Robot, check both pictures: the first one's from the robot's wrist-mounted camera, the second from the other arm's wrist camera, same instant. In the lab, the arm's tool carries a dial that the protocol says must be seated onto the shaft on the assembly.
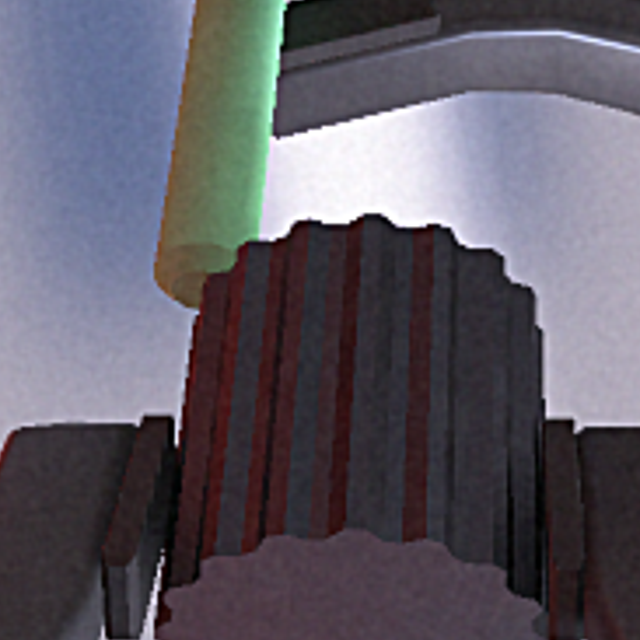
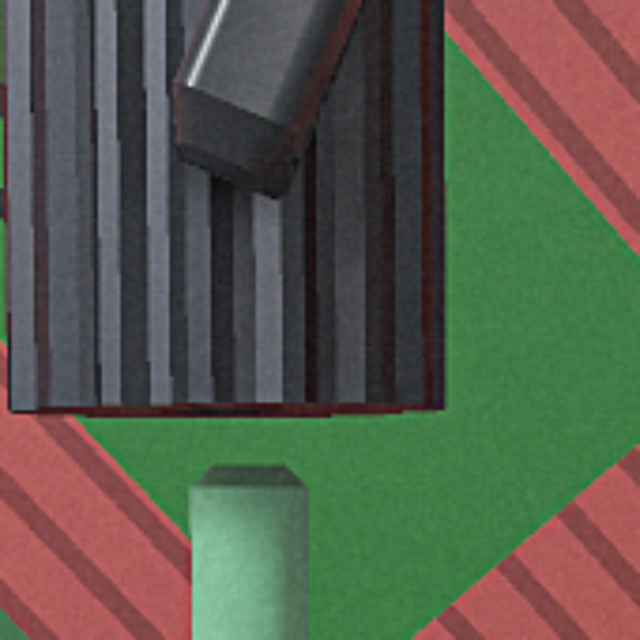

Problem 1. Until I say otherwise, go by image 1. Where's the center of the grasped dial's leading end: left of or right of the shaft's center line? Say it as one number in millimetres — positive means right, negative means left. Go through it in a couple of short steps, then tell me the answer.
Leading end at (369, 328), shaft at (202, 291)
Gap along the axis ≈ 2.6 mm
Pushed straight on, it lands at (371, 297)
Its miss has a component of 168.7 px right
Scale that way ≈ 15.45 px/mm
Offset = 168.7 / 15.45 = 10.9 mm
Answer: 10.9
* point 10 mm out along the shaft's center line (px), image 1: (185, 416)
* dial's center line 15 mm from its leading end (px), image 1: (358, 528)
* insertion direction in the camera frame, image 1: [0.00, -0.68, 0.73]
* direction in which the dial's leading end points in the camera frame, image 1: [0.00, -0.69, 0.72]
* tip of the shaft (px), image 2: (249, 464)
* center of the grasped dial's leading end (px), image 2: (227, 411)
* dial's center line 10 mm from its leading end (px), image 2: (225, 214)
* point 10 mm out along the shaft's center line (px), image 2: (249, 284)
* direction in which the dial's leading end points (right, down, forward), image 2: [0.01, 1.00, 0.05]
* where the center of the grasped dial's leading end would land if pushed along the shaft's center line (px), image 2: (227, 461)
